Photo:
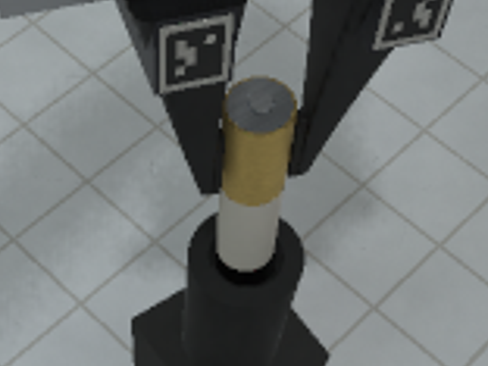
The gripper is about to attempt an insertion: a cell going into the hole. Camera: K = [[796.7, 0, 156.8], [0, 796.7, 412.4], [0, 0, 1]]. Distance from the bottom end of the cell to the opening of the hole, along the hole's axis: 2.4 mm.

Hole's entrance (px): (246, 255)
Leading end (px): (245, 246)
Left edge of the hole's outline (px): (215, 250)
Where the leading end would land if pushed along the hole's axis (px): (244, 250)

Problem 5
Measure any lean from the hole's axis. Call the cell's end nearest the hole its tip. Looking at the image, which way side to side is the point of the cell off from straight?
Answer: Right

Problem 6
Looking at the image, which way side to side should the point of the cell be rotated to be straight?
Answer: Left

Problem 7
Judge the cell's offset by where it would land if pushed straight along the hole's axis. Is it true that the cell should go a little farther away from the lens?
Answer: No

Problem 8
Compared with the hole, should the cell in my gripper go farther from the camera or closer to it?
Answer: It should go closer to the camera.
